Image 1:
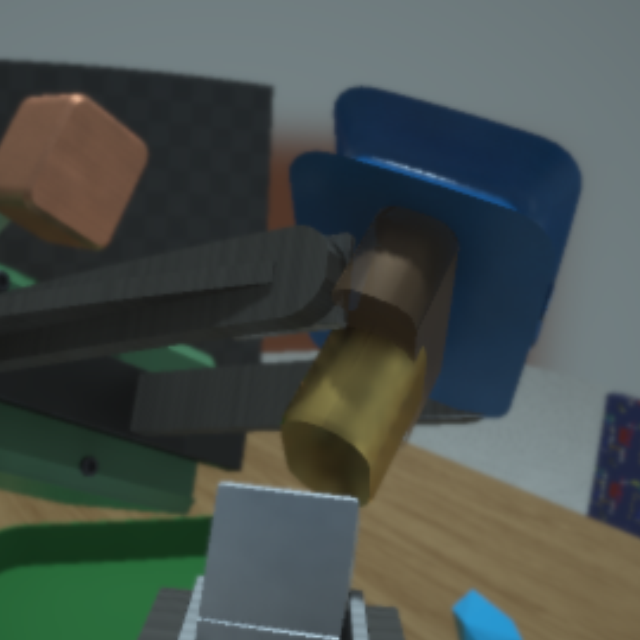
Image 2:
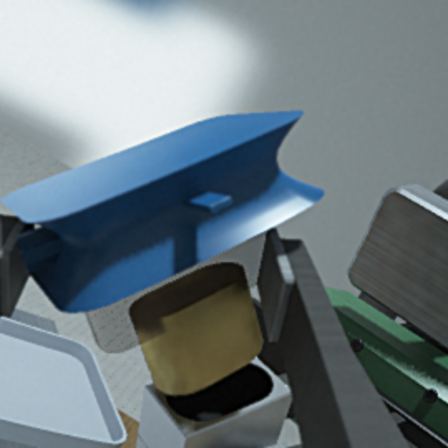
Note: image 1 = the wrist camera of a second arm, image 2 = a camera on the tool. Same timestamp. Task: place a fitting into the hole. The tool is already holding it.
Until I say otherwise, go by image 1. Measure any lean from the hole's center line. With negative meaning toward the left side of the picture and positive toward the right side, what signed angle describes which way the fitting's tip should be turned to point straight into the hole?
+20°
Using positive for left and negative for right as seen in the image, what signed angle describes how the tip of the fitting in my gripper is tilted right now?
20°
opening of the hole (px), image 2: [221, 389]
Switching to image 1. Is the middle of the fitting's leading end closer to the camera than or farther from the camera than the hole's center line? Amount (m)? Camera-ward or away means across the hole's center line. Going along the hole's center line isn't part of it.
0.0015 m farther
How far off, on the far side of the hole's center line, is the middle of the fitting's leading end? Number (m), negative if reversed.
+0.0015
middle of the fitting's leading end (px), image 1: [326, 467]
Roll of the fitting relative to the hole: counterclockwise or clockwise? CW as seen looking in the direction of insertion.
clockwise
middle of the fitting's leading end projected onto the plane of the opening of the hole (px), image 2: [206, 383]
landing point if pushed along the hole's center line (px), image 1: [320, 507]
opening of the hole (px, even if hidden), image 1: [297, 503]
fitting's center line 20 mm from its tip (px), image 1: [388, 348]
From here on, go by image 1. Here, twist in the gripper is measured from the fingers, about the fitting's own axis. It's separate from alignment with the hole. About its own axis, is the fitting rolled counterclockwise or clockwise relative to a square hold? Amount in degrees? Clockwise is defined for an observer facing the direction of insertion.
26° counterclockwise
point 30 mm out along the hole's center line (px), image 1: [325, 283]
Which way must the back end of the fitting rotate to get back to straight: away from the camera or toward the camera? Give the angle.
Toward the camera, 13°
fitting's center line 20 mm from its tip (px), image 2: [183, 277]
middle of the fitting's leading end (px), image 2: [210, 364]
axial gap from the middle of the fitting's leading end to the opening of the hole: 0.0053 m
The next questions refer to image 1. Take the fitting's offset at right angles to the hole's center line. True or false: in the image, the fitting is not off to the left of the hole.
True
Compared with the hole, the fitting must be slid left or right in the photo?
Left
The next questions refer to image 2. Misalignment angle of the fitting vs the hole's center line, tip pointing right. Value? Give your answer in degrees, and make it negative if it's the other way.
+23
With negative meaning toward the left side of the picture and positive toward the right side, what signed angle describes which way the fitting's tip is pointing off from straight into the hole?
+23°
